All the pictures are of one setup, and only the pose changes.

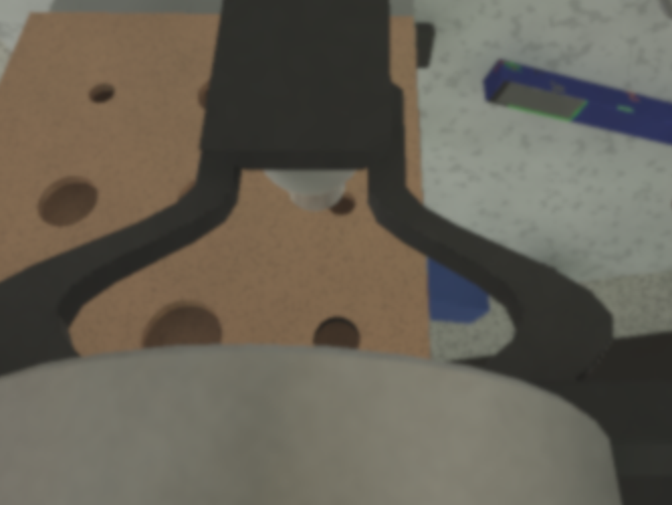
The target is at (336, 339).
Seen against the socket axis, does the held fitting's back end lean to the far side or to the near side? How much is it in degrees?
near side, 5°

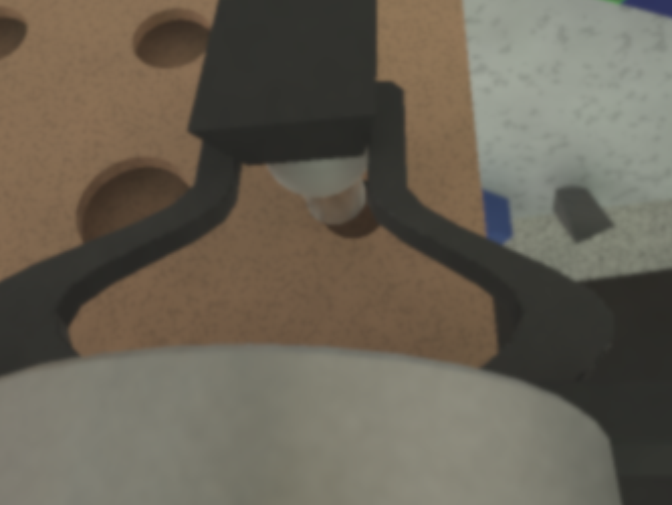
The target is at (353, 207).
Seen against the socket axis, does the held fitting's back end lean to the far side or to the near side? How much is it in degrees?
far side, 7°

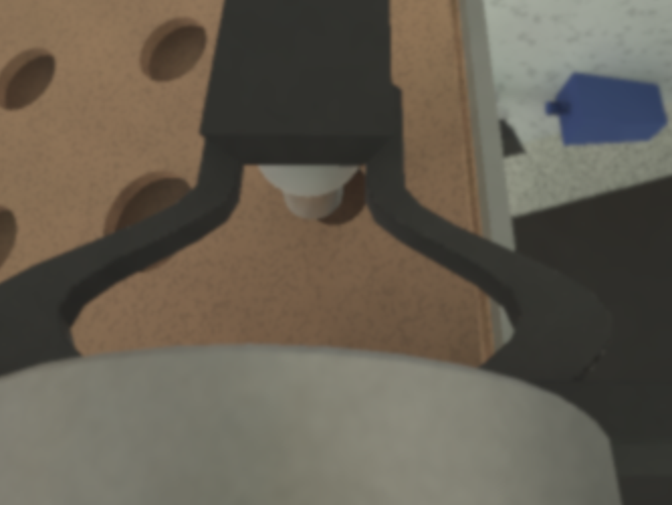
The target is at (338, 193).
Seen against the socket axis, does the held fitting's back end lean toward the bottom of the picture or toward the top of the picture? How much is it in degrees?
up, 10°

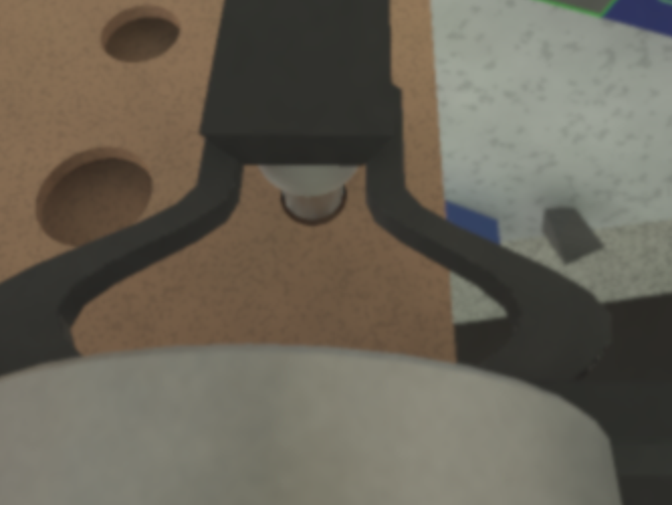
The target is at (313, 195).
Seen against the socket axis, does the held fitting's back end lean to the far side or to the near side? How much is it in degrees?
0°

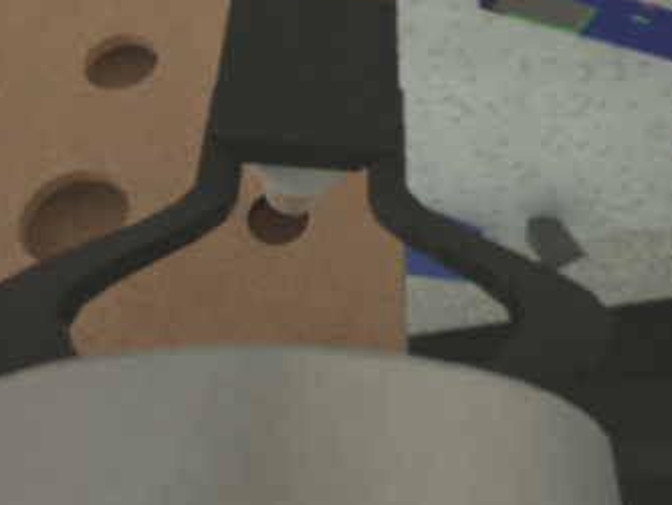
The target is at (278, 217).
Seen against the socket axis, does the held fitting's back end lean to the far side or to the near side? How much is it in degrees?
near side, 4°

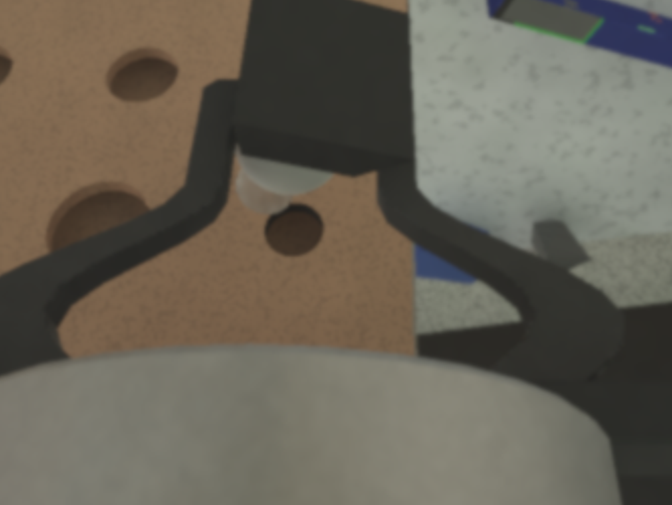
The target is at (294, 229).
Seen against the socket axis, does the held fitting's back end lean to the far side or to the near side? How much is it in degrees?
near side, 5°

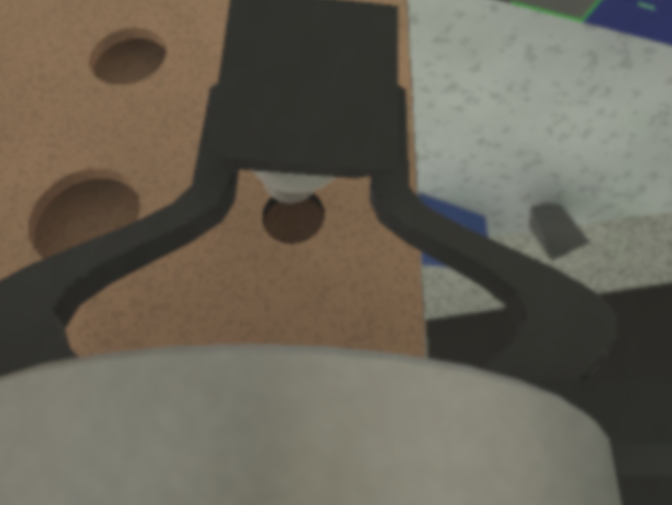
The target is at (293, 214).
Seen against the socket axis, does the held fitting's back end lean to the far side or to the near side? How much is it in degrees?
near side, 10°

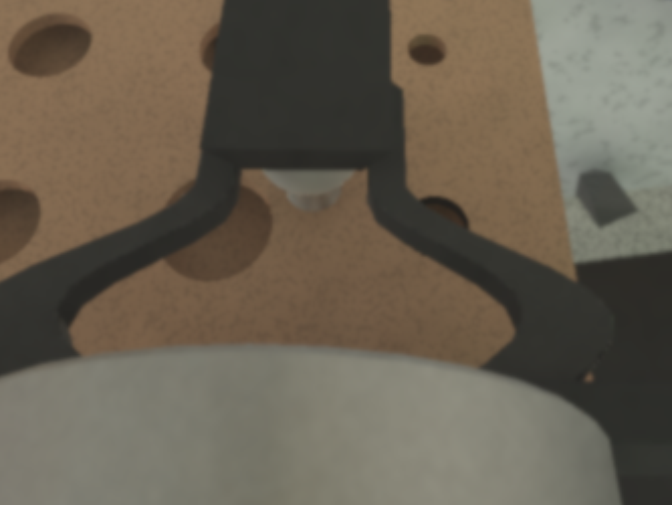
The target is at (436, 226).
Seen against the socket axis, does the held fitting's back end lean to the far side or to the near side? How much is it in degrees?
0°
